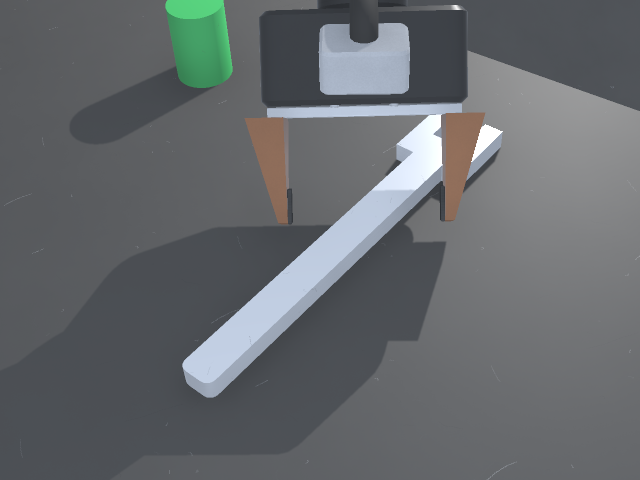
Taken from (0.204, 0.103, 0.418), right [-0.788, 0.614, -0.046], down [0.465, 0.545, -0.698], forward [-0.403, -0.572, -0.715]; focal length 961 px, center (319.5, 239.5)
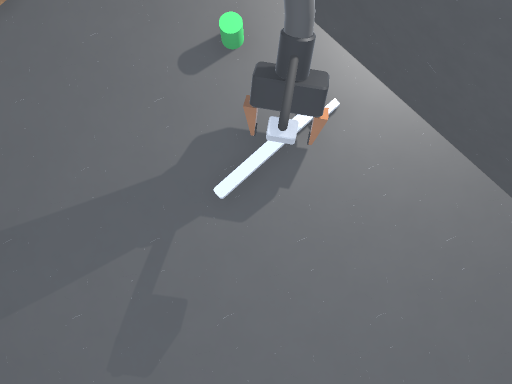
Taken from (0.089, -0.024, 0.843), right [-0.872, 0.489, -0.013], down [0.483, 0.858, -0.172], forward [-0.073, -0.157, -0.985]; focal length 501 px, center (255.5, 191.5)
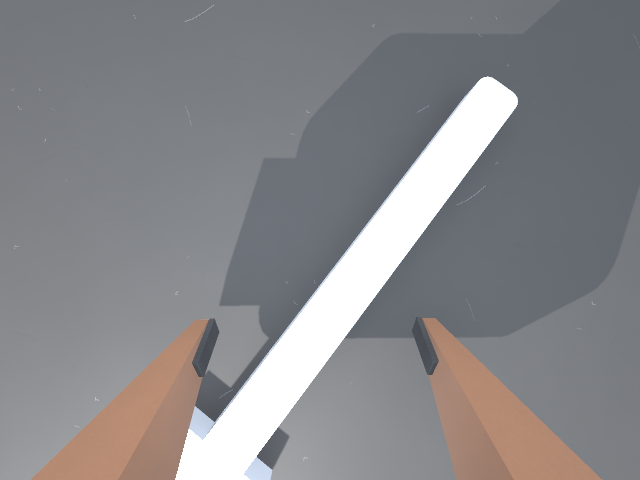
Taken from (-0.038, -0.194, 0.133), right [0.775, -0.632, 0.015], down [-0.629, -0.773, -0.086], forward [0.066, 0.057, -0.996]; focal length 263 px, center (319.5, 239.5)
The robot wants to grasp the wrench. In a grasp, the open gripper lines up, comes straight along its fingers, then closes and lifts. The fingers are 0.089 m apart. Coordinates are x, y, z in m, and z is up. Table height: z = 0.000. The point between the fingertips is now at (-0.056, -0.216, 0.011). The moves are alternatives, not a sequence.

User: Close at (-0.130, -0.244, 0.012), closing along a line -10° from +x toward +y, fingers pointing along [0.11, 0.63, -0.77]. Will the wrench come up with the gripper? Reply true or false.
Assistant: false

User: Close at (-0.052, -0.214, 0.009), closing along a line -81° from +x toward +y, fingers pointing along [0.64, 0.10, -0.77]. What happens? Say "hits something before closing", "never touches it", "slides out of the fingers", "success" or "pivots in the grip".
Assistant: success

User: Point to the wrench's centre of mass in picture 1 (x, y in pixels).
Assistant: (361, 227)
